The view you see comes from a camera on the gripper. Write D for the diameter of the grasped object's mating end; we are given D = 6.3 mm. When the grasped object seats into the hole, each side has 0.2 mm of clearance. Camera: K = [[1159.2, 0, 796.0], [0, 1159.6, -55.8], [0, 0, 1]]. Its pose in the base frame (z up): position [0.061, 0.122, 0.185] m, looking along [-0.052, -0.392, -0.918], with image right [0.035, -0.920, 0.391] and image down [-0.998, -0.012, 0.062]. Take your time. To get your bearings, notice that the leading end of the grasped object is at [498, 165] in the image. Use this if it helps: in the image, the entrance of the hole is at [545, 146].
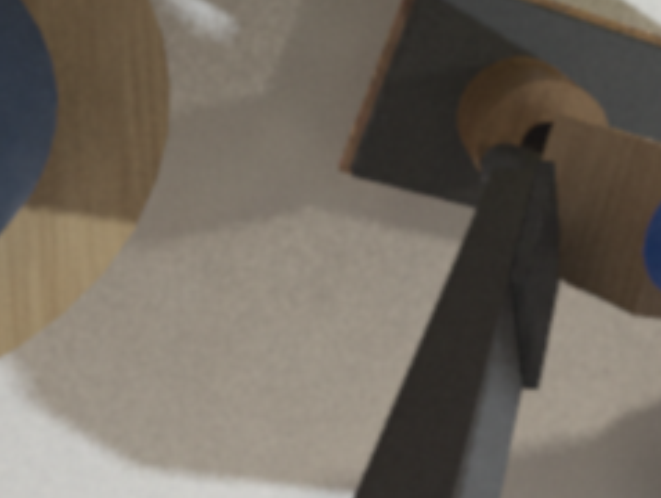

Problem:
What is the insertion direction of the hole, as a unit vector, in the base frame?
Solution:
[0.00, 0.00, -1.00]
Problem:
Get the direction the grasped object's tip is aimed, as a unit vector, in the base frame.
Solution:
[0.00, 0.36, -0.93]
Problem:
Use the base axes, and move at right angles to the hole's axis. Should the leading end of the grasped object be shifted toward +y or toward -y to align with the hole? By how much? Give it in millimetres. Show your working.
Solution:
Move to the right ≈ 6.3 mm, along [0.04, -1.00, 0.00]
Move toward the bottom of the picture ≈ -1.6 mm, along [-1.00, -0.04, 0.00]
y: 6.3 × -1.0 + -1.6 × -0.04 = -6.2 mm
So: 6.2 mm -y
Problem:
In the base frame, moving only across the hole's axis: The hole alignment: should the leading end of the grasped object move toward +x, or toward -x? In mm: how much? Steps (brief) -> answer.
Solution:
Move to the right ≈ 6.3 mm, along [0.04, -1.00, 0.00]
Move toward the bottom of the picture ≈ -1.6 mm, along [-1.00, -0.04, 0.00]
x: 6.3 × 0.04 + -1.6 × -1.0 = 1.9 mm
So: 1.9 mm +x
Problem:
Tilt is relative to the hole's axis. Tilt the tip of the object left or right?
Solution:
Right
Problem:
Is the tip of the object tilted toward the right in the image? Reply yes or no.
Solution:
no
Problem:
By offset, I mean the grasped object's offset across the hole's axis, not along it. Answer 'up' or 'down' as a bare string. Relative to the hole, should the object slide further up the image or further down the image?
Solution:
up
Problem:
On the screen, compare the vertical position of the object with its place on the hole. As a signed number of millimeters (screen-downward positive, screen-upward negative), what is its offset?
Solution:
+1.6 mm
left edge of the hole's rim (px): [520, 148]
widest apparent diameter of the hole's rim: 52 px
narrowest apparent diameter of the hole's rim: 48 px
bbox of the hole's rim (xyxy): [520, 121, 570, 171]
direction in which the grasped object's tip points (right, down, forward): [-0.69, -0.06, 0.72]
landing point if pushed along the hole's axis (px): [497, 163]
